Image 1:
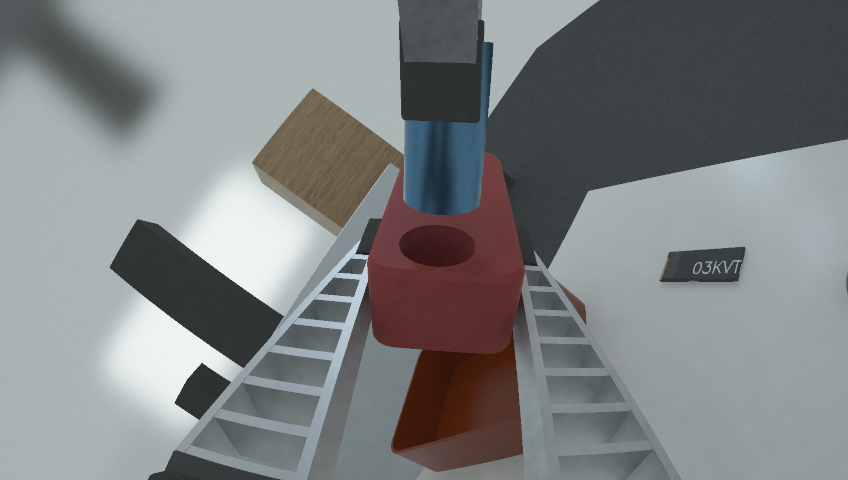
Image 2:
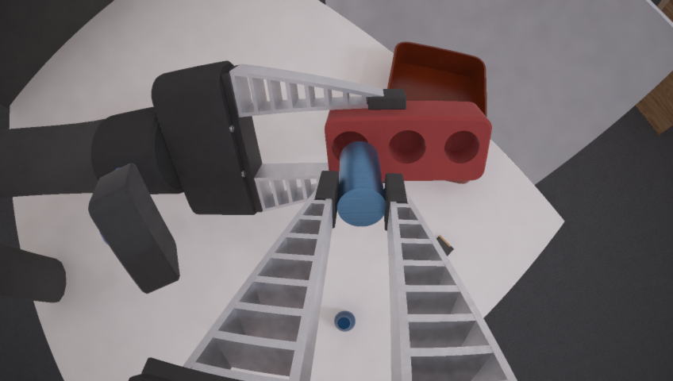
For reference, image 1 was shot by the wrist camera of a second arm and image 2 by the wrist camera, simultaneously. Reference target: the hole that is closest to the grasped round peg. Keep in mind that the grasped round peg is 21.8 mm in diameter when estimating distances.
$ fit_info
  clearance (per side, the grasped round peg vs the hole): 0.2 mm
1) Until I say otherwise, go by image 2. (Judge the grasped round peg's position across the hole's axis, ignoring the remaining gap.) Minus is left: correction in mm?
-5 mm
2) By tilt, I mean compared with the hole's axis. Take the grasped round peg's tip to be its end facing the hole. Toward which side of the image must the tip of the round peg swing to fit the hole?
Right
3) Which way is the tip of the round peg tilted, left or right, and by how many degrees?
Left, 3 degrees
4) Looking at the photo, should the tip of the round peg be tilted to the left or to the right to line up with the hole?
To the right.
